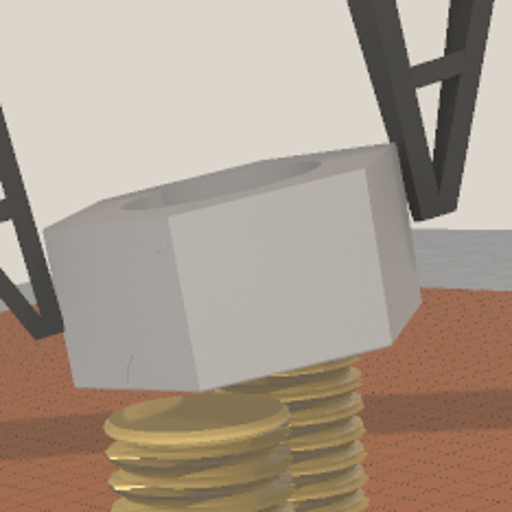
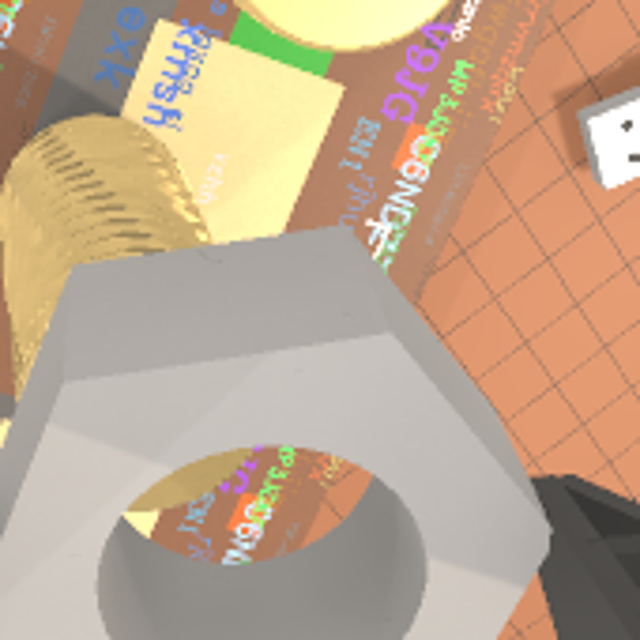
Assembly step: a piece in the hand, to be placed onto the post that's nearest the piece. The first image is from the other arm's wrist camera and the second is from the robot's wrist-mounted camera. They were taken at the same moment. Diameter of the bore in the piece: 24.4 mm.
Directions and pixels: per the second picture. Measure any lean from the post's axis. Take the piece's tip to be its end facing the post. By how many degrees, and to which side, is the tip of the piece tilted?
6° to the right
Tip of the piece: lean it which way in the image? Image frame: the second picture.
Left
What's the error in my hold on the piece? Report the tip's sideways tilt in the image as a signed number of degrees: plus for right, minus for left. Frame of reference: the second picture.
6°
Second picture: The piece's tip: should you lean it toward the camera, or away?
toward
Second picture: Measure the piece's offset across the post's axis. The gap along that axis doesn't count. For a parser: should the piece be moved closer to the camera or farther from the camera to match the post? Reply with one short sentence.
It should be moved closer to the camera.
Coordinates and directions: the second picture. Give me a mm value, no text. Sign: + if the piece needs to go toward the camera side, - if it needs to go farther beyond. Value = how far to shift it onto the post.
2.2
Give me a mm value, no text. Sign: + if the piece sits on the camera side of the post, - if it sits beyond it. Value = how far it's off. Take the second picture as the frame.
-2.2
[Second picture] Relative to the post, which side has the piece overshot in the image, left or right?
Right
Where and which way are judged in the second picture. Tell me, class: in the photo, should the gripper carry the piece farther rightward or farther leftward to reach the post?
It should carry it farther leftward.
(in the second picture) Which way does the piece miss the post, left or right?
right
